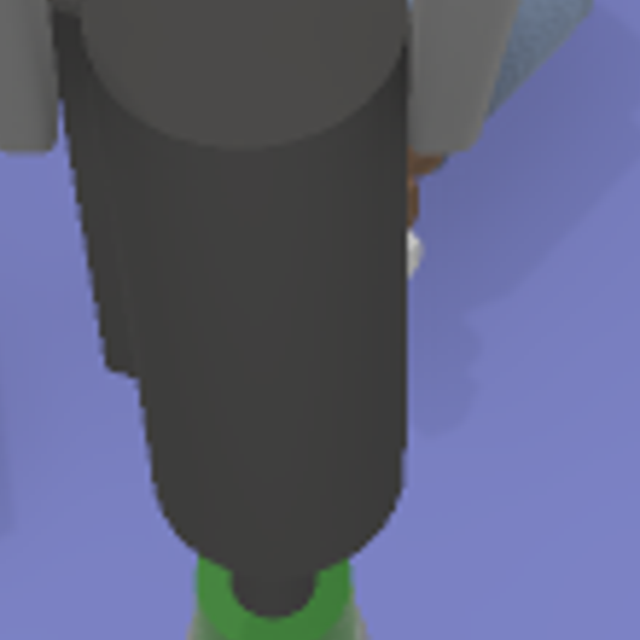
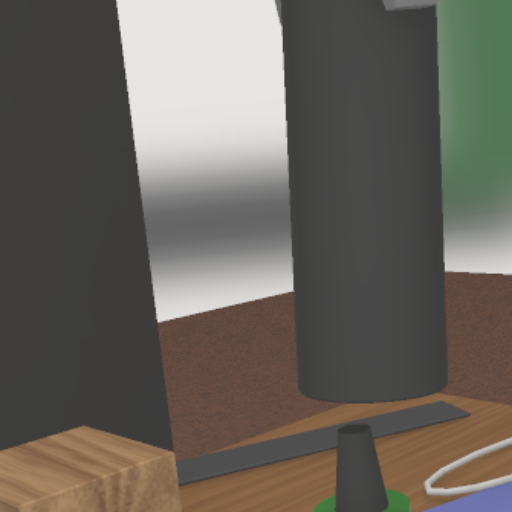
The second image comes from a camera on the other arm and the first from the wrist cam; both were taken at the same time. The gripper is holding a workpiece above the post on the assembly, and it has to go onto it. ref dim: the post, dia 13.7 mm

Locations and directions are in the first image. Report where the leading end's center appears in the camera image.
(278,465)

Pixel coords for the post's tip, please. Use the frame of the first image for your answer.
(270,528)

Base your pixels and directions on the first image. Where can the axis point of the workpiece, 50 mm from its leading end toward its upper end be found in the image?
(249,70)

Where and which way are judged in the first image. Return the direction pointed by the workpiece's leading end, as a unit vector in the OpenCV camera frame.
[0.03, 0.45, 0.89]

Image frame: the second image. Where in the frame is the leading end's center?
(373,386)

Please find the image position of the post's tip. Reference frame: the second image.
(354,428)

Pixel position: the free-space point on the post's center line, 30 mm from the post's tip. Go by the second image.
(330,190)

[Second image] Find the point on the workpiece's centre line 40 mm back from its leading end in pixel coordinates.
(361,63)

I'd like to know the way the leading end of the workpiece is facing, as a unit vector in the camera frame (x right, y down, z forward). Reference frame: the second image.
[0.03, 1.00, 0.09]

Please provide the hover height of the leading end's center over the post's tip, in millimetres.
4.9 mm

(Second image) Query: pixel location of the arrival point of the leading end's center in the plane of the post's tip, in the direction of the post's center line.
(377,424)

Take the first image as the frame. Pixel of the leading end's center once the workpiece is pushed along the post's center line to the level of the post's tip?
(279,491)

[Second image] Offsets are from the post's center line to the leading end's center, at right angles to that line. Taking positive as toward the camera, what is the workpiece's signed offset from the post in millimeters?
-0.9 mm

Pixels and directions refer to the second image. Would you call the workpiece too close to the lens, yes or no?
No

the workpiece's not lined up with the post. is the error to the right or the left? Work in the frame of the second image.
to the right

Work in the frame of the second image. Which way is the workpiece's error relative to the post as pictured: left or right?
Right

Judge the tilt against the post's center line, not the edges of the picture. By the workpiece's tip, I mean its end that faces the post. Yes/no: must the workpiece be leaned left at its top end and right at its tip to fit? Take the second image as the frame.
yes

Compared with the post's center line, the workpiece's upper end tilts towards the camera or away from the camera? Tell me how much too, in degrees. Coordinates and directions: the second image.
away, 3°

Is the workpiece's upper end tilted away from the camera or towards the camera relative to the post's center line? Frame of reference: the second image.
away

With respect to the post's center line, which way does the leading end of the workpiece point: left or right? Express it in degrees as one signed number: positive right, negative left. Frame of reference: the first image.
1
